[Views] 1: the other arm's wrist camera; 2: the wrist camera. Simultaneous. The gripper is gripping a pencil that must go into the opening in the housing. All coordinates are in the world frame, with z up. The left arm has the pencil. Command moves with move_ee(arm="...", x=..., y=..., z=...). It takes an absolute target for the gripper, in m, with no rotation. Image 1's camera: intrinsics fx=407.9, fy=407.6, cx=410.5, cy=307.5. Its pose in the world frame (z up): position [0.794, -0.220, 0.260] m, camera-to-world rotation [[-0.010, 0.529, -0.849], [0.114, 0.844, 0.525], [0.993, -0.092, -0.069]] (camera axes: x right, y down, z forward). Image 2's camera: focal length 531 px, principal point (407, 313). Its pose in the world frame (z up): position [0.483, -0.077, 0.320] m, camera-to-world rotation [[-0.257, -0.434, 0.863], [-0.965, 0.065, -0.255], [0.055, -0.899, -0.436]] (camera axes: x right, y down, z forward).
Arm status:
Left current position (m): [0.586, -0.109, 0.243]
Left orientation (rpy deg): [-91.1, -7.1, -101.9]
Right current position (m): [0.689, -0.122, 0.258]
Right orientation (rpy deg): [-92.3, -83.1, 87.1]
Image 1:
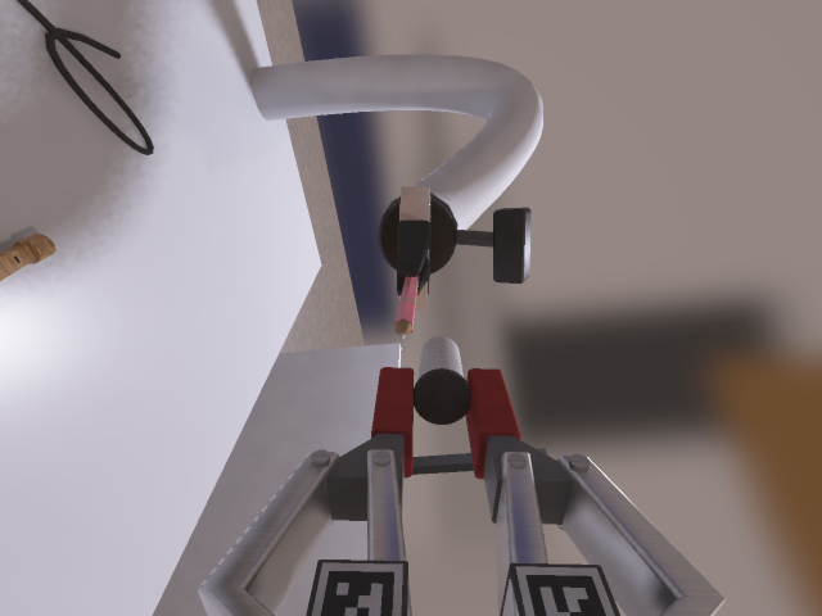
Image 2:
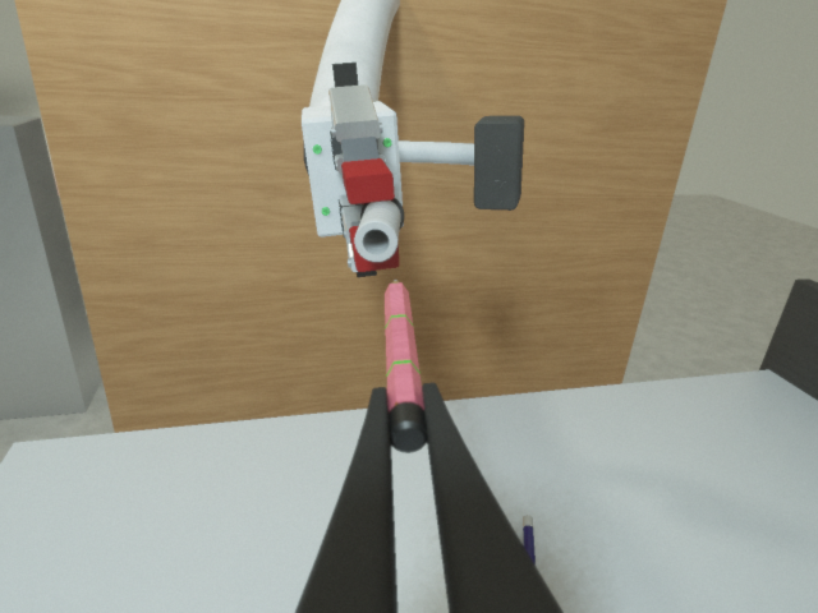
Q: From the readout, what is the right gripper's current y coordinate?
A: -0.122 m
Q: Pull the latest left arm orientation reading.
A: [-91.1, -7.1, -101.9]
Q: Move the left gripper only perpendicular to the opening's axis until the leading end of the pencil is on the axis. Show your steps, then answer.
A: Now at [0.586, -0.109, 0.243]
Move by [0.002, 0.007, 0.015]
x: 0.586 + 0.002 = 0.588
y: -0.109 + 0.007 = -0.102
z: 0.243 + 0.015 = 0.258
Answer: move_ee(arm="left", x=0.588, y=-0.102, z=0.258)
